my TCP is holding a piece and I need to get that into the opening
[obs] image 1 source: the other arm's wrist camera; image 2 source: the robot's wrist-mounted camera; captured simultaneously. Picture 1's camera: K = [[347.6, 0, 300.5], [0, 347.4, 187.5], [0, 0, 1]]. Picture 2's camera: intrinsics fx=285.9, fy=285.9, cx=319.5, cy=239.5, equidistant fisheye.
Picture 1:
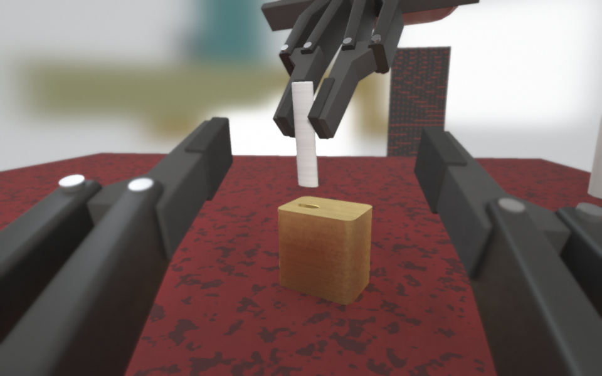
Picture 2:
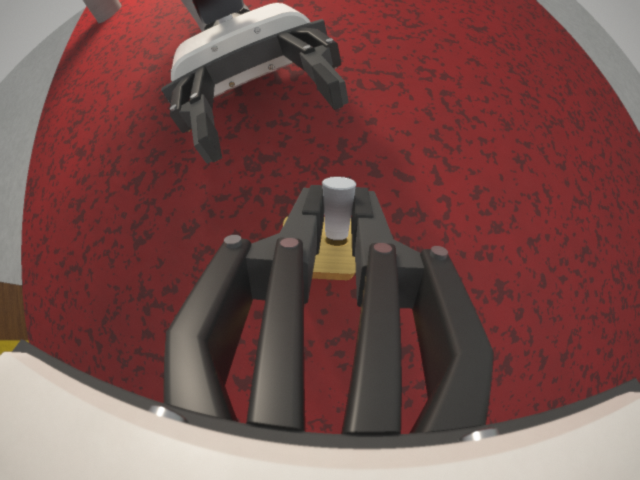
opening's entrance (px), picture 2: (336, 240)
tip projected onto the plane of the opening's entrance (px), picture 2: (336, 240)
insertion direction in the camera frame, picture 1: [0.01, 0.97, 0.23]
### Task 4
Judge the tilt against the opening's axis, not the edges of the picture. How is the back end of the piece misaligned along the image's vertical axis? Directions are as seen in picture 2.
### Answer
Tilted up
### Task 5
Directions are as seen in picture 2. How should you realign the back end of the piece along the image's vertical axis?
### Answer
Tilt it down
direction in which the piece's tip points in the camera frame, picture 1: [0.06, 0.94, 0.32]
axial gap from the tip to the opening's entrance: 11.1 mm
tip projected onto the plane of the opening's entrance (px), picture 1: (308, 206)
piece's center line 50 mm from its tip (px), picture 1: (302, 86)
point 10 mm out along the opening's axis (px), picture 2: (336, 236)
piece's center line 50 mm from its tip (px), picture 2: (339, 185)
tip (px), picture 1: (308, 185)
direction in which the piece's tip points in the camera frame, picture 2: [0.04, 0.33, 0.94]
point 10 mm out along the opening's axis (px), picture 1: (308, 187)
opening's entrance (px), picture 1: (308, 205)
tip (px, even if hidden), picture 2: (336, 235)
